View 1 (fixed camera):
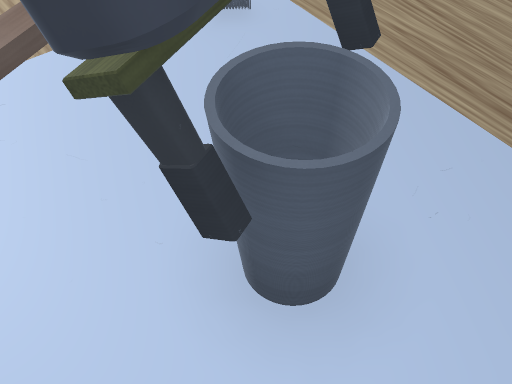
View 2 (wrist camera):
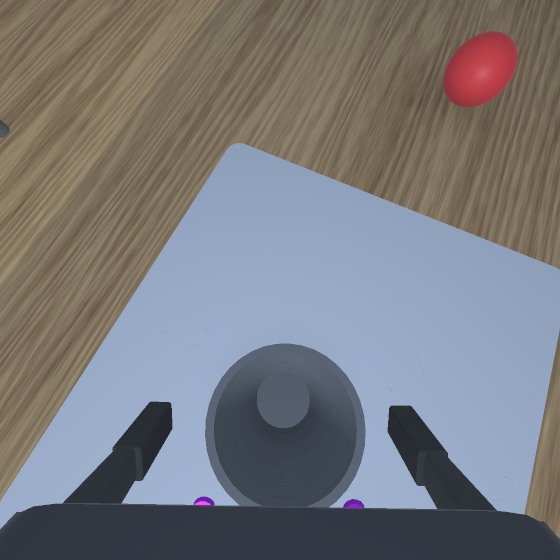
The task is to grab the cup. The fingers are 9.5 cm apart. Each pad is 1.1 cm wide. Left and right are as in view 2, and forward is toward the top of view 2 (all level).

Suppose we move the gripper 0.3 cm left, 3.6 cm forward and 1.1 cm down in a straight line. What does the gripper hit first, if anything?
Nothing
